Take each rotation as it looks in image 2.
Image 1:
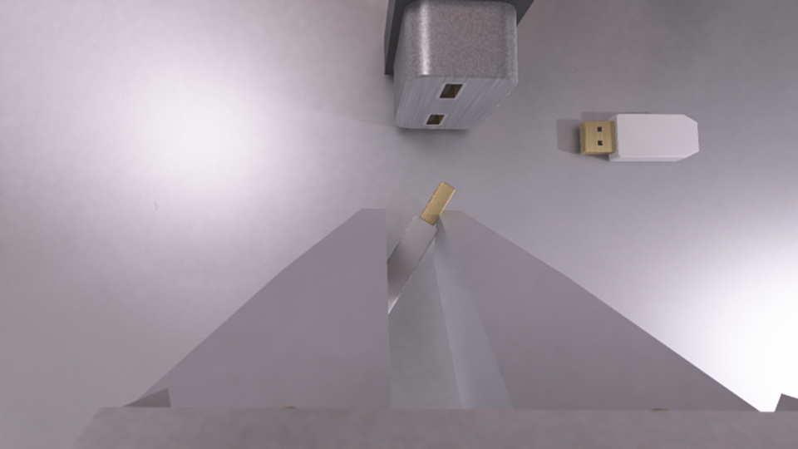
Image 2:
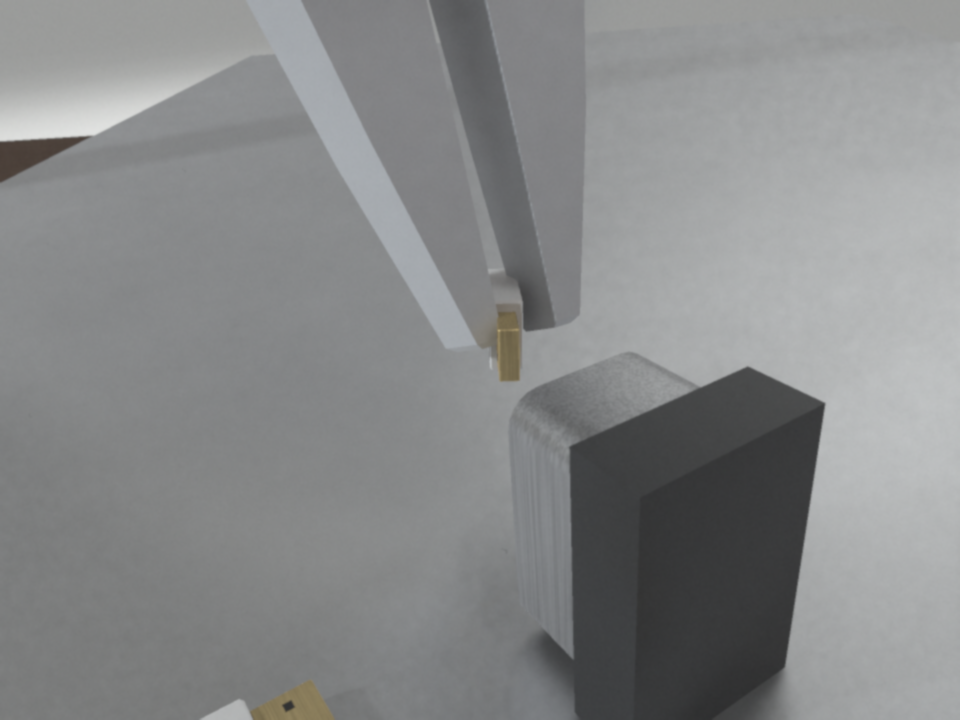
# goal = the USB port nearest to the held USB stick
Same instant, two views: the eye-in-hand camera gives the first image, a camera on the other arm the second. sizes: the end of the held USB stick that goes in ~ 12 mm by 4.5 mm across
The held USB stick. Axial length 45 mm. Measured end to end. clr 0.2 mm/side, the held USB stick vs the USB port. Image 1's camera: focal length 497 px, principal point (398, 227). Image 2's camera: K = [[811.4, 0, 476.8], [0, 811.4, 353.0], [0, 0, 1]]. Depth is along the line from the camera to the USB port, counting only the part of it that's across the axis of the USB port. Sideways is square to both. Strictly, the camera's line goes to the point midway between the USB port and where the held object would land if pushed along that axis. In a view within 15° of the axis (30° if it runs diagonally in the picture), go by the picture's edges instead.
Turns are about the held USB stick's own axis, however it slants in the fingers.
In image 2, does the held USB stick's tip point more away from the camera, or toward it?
Toward

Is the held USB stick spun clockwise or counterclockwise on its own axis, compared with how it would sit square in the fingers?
Clockwise
